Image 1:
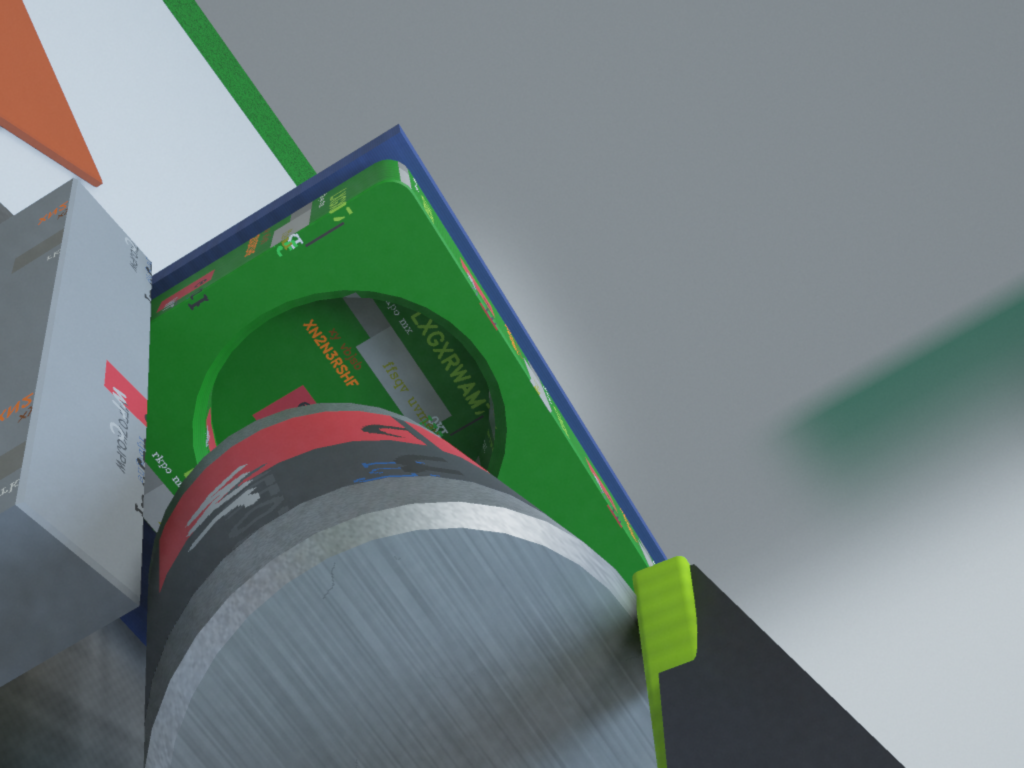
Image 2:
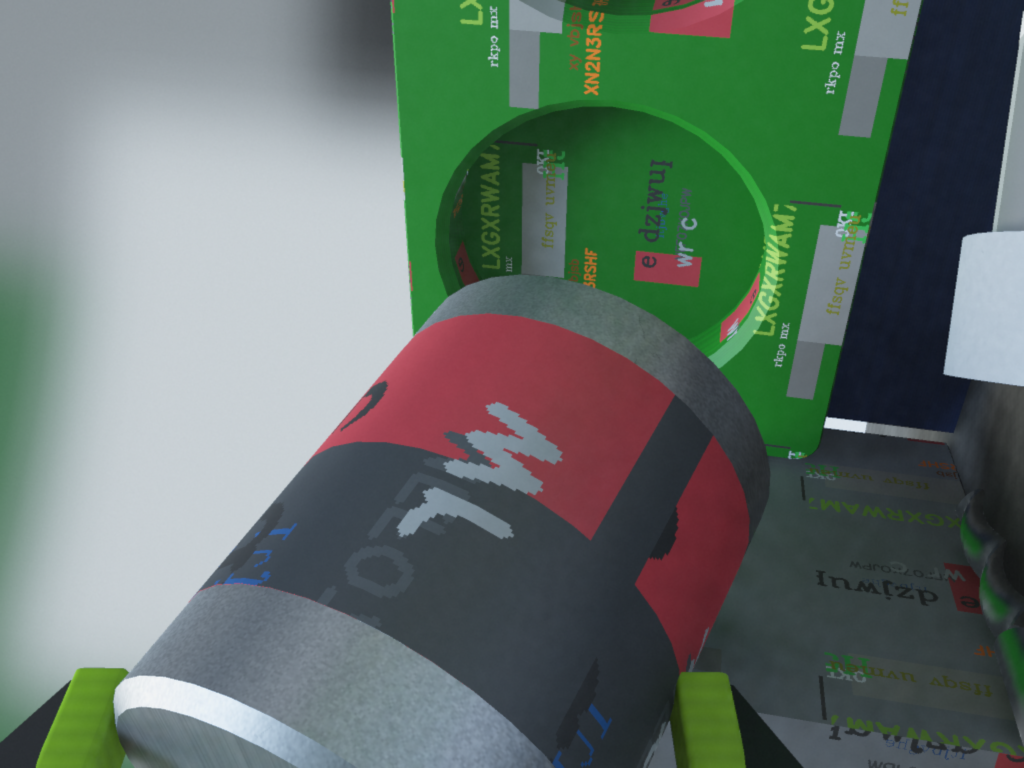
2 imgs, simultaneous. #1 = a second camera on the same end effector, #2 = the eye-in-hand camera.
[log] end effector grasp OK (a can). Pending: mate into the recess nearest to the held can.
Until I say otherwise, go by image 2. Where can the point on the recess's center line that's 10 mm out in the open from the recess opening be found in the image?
(593, 294)

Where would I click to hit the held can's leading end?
(590, 421)

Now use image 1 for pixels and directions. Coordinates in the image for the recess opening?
(352, 438)

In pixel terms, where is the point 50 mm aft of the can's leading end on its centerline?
(395, 701)

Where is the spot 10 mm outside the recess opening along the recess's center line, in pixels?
(352, 462)

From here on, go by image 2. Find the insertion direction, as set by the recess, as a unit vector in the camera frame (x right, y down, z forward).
[0.20, -0.61, 0.77]

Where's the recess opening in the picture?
(601, 262)

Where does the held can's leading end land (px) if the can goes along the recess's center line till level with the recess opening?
(625, 264)

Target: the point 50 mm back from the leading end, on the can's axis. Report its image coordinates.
(403, 714)

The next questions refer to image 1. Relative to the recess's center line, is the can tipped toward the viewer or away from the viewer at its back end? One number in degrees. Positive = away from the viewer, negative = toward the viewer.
-16

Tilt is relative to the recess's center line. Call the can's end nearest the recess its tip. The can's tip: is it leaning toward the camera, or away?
away

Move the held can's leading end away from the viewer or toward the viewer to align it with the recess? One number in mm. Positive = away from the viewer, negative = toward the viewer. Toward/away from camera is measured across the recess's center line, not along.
-2.4

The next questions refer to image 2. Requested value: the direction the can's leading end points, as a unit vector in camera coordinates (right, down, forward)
[0.47, -0.64, 0.61]

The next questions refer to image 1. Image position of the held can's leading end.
(329, 571)

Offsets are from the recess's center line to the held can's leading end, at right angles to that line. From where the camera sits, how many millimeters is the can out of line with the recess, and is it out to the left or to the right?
3.3 mm, to the left

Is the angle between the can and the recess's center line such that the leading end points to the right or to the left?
Left

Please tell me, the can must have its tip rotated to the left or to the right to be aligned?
To the right.

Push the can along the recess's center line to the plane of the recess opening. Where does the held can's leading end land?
(335, 449)
